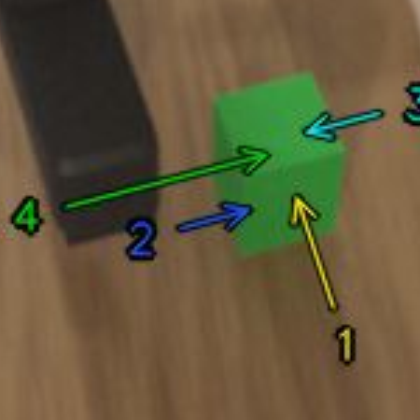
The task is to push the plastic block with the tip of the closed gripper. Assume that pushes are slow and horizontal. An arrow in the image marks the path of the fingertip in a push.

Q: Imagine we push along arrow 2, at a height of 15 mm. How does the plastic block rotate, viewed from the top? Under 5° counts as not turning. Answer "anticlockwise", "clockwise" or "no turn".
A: anticlockwise
